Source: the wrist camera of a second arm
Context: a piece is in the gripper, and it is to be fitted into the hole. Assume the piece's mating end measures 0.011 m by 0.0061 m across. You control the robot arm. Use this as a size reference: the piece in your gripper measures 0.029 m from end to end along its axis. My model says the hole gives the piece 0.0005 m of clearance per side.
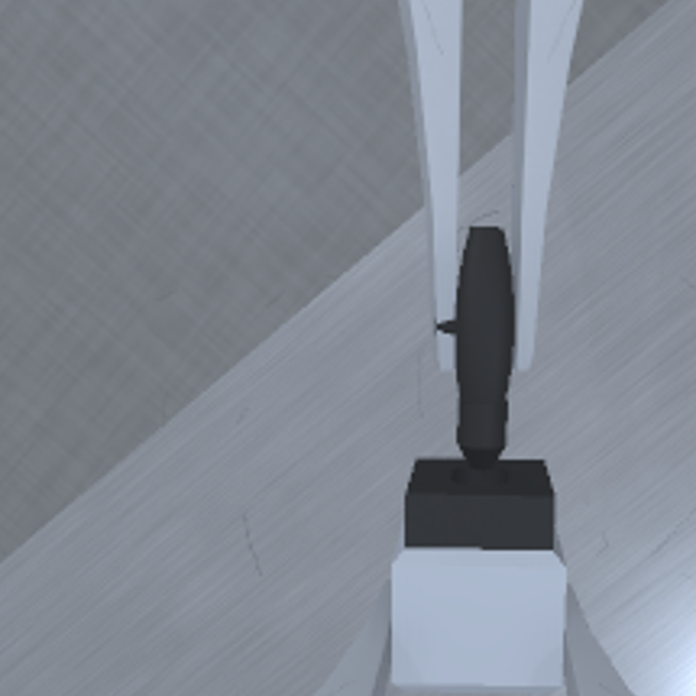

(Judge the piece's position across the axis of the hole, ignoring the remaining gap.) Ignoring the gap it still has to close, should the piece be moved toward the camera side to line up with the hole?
Yes
